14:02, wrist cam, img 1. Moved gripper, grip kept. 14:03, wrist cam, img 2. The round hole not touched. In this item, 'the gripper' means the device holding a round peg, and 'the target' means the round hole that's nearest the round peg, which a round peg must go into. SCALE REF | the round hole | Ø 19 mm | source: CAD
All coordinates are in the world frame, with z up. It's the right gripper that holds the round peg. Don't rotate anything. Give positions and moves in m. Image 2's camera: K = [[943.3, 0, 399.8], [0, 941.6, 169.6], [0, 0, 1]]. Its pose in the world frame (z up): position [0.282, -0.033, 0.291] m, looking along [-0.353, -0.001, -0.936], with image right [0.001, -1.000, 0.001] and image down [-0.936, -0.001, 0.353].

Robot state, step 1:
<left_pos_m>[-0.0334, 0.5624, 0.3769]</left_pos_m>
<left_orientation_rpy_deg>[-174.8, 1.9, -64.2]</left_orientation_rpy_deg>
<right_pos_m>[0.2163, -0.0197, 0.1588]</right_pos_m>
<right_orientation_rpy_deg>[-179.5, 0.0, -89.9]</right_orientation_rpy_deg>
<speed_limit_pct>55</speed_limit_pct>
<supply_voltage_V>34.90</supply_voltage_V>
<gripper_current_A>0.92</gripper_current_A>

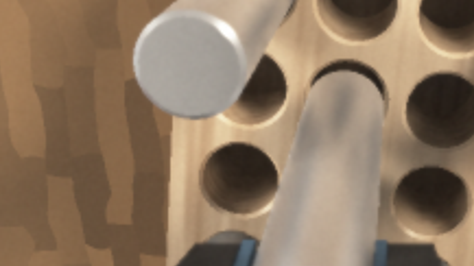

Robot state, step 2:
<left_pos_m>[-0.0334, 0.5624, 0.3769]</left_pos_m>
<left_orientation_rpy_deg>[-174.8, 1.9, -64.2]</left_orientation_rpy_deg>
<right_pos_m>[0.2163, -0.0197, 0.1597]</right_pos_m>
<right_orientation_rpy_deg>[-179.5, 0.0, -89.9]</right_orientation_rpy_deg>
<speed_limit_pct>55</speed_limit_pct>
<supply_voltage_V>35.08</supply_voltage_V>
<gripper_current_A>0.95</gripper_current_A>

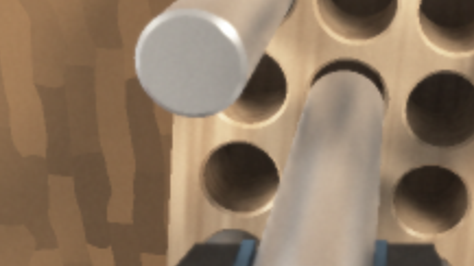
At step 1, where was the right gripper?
[0.2163, -0.0197, 0.1588]

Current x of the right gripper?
0.2163
